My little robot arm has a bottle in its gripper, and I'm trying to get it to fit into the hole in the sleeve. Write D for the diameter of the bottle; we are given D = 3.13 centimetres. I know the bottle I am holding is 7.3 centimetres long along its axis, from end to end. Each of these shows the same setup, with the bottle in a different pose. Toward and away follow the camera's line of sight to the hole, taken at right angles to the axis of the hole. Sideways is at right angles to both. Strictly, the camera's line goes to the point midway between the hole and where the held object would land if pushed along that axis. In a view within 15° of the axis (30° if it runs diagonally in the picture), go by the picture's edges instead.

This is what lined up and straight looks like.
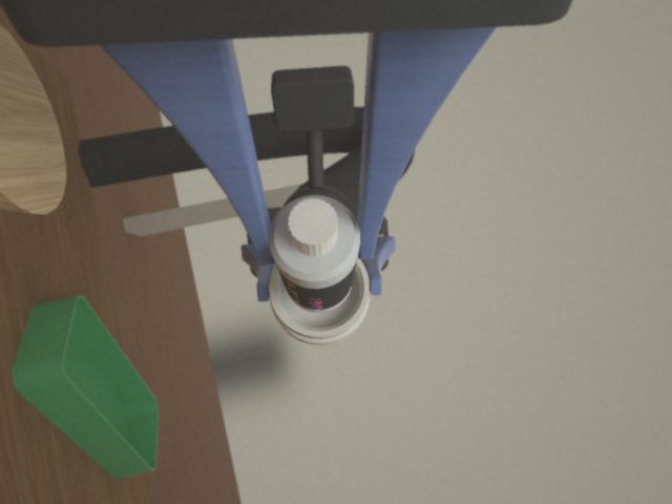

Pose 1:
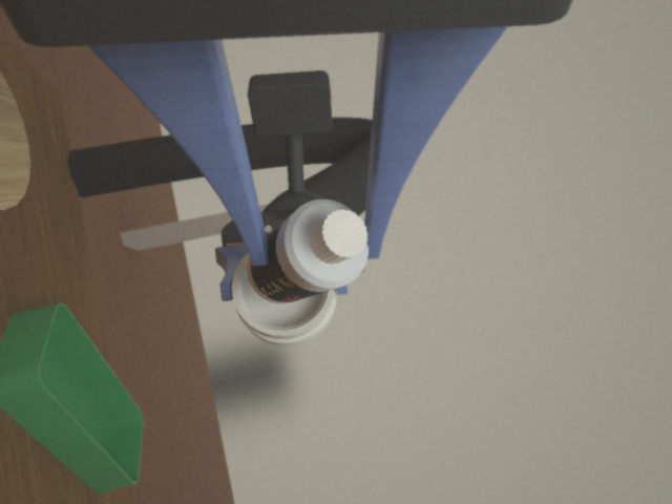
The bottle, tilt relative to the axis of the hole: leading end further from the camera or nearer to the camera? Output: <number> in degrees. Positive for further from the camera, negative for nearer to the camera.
16
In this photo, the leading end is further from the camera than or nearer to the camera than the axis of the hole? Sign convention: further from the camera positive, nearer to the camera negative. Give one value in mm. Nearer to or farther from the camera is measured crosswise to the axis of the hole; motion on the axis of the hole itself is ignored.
3.7
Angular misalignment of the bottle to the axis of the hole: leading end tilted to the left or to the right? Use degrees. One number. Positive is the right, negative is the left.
-19
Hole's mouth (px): (283, 284)
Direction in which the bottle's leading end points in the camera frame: [-0.39, 0.20, 0.90]

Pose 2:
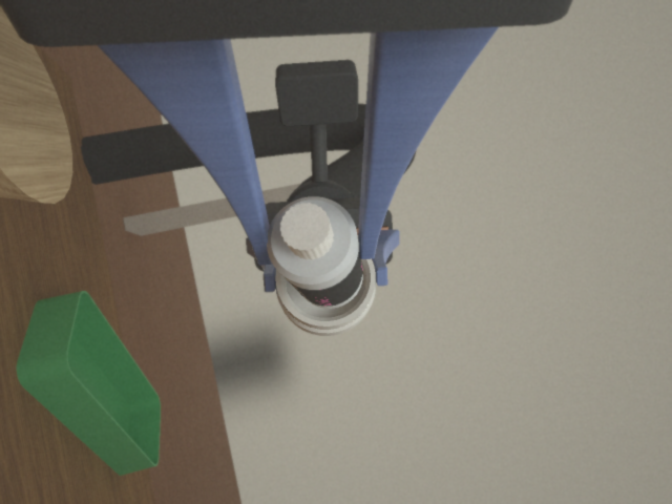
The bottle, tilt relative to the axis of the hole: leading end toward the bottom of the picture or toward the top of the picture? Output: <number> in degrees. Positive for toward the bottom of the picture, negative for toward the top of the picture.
-3
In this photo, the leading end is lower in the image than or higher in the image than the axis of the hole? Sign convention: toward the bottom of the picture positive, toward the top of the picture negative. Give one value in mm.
2.5
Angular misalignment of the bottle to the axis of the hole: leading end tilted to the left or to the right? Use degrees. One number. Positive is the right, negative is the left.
6
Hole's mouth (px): (325, 276)
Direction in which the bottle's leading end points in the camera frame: [0.10, 0.27, 0.96]

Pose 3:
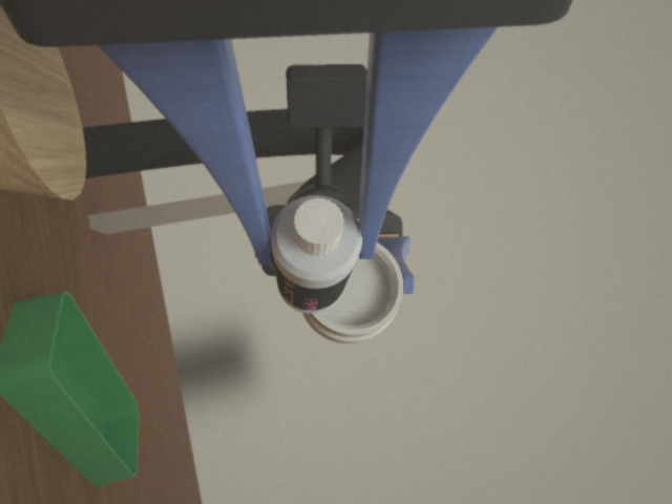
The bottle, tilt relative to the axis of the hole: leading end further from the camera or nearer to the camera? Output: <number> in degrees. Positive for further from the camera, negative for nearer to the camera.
0
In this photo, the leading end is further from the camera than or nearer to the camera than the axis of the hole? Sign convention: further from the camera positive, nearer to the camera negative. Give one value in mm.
-6.8
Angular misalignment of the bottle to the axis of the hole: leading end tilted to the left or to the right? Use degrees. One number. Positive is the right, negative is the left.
0
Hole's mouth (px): (353, 283)
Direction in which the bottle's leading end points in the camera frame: [-0.08, 0.32, 0.94]

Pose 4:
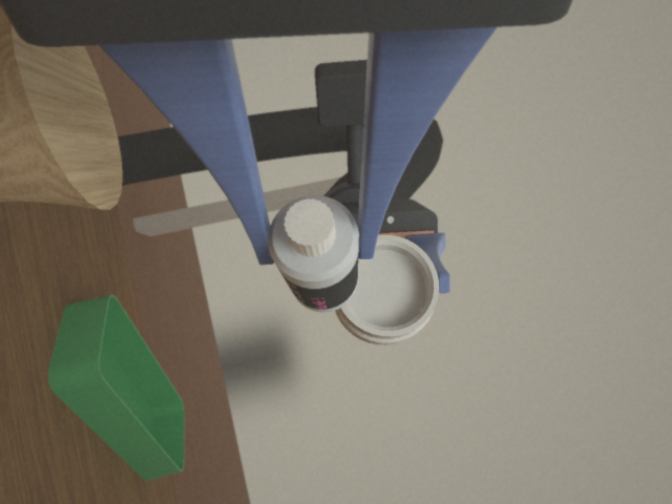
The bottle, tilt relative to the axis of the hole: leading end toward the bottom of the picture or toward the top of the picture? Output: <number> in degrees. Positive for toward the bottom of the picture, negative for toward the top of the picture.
0
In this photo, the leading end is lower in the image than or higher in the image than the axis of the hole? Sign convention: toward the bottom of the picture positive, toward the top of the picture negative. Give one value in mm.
-1.2
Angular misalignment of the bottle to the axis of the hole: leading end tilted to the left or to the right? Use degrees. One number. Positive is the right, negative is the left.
2
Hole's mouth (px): (386, 283)
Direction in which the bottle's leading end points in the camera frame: [0.05, 0.31, 0.95]
